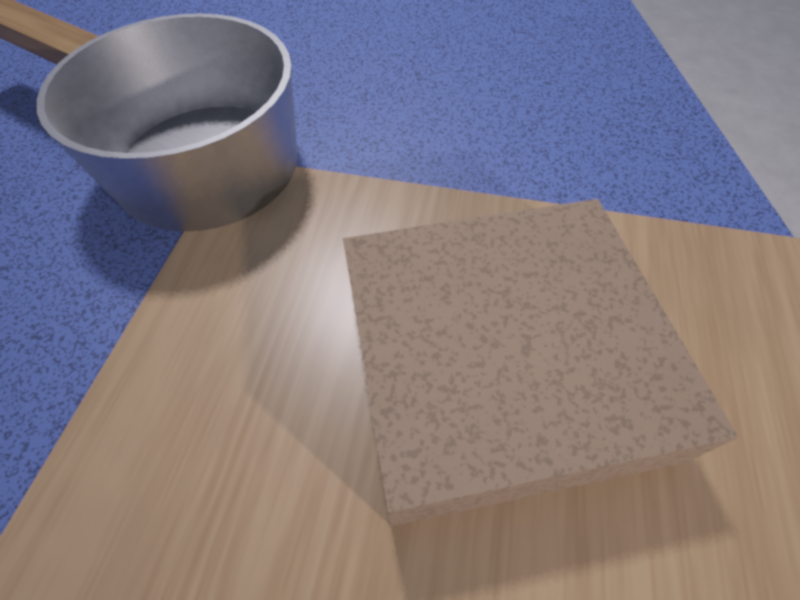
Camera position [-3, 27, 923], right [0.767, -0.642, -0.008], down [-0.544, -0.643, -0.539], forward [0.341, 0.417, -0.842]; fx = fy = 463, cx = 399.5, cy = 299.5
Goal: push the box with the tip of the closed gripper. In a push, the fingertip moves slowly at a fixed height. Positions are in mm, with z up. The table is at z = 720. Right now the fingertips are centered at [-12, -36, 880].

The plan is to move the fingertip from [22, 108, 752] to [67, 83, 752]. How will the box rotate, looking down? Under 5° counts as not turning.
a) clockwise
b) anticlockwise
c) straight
c
